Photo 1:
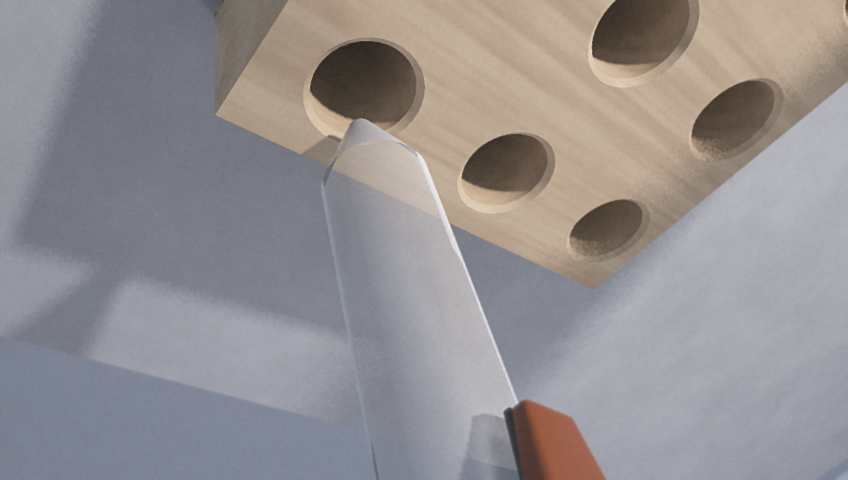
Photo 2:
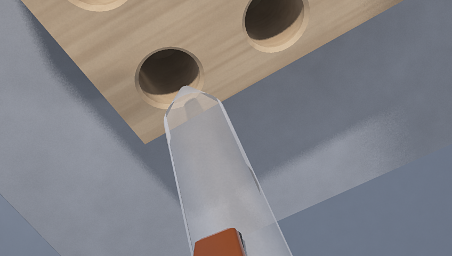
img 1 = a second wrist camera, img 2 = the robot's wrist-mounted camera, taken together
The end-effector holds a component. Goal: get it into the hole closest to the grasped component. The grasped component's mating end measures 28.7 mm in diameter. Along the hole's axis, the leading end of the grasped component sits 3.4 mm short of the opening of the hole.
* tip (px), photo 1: (360,129)
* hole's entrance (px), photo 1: (365,95)
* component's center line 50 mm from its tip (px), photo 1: (394,250)
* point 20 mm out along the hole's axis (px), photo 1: (378,135)
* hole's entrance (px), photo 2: (170,79)
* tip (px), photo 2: (186,91)
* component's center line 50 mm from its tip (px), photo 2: (206,153)
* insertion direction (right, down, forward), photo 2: [-0.25, -0.57, 0.78]
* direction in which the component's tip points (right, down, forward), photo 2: [-0.25, -0.57, 0.78]
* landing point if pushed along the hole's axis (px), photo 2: (185,88)
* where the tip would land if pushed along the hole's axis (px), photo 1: (358,122)
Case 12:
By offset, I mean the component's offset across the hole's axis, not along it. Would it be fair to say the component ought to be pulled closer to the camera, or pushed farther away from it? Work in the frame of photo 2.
pulled
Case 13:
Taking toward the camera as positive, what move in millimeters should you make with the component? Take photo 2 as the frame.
7.4 mm
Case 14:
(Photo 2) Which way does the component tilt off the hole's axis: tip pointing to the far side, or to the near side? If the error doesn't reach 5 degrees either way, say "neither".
neither
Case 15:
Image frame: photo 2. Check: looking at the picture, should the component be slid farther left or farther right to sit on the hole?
Farther left
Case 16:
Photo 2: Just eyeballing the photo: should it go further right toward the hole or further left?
It should go further left.
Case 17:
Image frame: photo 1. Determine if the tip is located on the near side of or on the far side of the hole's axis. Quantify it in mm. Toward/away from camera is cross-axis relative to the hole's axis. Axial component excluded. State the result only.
far side, 8.3 mm
